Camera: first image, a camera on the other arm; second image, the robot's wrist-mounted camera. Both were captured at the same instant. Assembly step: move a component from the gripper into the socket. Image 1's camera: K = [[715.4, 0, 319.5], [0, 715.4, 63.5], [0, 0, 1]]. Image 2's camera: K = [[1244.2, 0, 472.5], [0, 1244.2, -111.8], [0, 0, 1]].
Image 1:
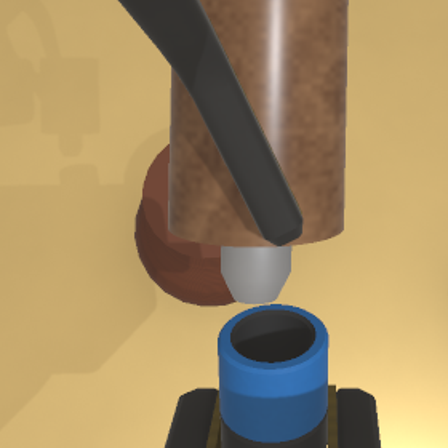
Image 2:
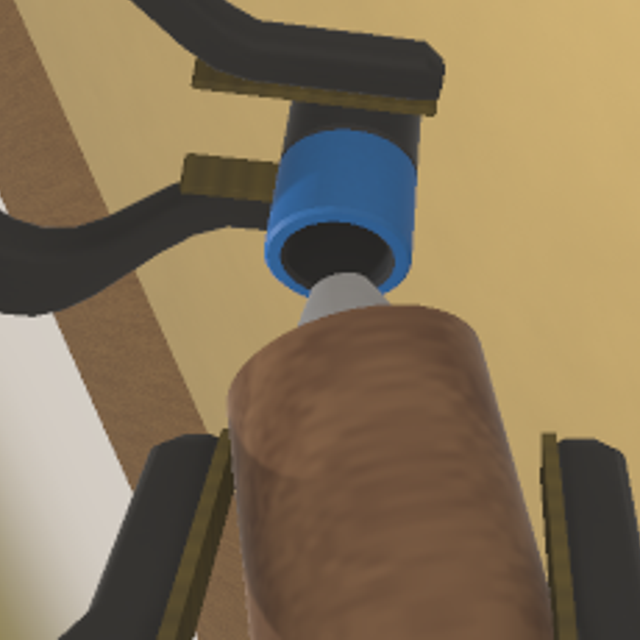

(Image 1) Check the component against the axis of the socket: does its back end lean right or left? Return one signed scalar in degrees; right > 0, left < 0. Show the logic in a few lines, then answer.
Tip at [255, 297]
30 mm back along its center line: [260, 47]
If it were straight, that would be at [250, 55]
The difference has a component of 10.1 px right
At about 8.74 px/mm, that's 10.1 / 8.74 = 1.2 mm
Its back end leans asin(1.2 / 30) = 2° that way, so its tip points left
=> 2
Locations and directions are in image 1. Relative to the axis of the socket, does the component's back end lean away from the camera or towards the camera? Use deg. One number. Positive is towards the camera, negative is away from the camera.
-15
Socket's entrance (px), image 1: [273, 334]
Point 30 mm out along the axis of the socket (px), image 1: [269, 98]
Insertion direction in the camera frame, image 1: [0.00, 0.97, 0.26]
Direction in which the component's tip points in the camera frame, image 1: [-0.02, 1.00, -0.01]
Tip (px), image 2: [339, 291]
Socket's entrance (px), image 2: [337, 259]
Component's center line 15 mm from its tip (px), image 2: [371, 457]
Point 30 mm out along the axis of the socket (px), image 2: [294, 606]
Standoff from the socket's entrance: 4.9 mm
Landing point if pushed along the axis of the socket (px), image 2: [345, 245]
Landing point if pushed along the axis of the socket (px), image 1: [256, 332]
